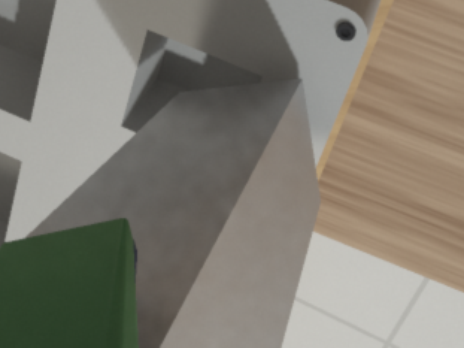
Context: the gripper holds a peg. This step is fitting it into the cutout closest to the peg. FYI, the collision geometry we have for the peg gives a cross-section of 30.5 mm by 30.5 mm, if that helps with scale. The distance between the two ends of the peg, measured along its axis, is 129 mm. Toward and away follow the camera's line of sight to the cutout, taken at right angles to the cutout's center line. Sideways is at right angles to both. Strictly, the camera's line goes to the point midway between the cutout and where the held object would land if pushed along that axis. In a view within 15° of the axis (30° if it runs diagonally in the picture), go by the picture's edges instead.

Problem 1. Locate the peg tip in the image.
[249, 146]
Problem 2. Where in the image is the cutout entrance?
[188, 102]
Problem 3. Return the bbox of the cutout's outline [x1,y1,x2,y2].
[120, 29, 262, 172]
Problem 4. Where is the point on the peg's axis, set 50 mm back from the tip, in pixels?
[204, 223]
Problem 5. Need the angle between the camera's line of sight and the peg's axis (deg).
20°
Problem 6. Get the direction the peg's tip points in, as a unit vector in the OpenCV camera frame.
[0.21, -0.12, 0.97]
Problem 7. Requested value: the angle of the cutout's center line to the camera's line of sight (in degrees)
36°
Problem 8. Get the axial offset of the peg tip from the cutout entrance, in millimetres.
9.4 mm
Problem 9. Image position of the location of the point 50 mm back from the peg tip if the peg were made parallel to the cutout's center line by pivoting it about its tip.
[183, 284]
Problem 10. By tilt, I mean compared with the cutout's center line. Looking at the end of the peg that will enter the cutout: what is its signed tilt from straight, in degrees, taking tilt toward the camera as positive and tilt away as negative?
-16°
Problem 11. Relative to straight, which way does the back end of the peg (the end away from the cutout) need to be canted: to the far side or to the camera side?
Far side
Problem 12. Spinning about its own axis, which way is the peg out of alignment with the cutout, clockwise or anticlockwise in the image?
It's out anticlockwise.
